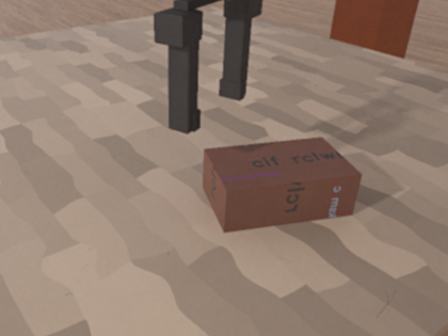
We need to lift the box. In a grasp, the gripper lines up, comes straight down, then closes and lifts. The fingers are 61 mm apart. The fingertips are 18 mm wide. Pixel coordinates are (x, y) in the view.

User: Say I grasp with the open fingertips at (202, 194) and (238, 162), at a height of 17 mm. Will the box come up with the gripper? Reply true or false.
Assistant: false
